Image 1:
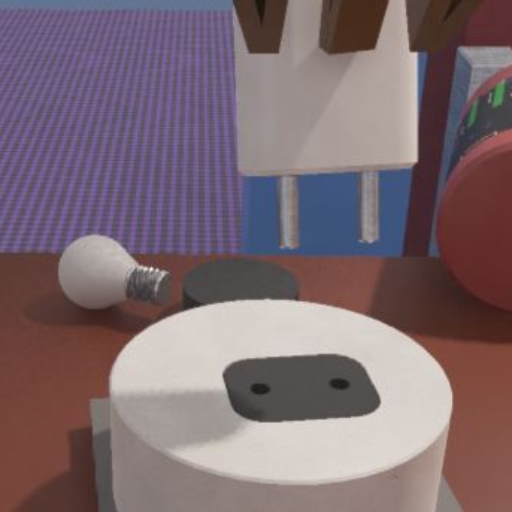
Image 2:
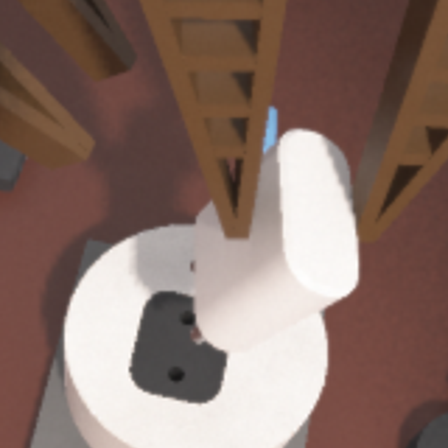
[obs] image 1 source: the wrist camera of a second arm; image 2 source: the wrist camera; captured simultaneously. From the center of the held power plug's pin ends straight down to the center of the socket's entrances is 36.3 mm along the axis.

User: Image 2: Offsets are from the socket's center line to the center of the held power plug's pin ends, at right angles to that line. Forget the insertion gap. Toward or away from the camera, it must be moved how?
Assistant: Away from the camera

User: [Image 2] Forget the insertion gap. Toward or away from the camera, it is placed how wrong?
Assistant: Too much toward the camera

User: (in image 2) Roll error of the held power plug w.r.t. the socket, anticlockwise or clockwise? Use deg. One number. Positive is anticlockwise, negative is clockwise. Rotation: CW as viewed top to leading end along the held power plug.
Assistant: 11.8

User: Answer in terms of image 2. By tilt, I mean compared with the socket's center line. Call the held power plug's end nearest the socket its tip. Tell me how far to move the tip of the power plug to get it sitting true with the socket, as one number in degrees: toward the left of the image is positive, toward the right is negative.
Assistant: -19.7°

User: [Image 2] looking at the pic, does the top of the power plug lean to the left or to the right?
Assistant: right
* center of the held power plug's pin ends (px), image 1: (329,244)
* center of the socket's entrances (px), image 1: (300,386)
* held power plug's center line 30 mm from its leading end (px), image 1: (327,102)
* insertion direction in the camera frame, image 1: [0.00, 0.86, 0.52]
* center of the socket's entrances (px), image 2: (182,345)
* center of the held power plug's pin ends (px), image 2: (196,301)
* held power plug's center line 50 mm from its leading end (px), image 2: (307,217)
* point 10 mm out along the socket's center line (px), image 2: (186,331)
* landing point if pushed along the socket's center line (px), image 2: (179,357)
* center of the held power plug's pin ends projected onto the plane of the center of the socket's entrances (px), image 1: (316,385)

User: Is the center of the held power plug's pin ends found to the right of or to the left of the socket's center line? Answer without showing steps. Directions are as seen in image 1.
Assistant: right

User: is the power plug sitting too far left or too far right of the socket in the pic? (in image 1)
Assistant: too far right

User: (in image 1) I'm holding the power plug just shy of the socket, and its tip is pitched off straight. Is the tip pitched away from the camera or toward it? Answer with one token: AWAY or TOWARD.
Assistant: TOWARD

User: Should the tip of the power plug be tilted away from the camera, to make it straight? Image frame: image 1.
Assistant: Yes
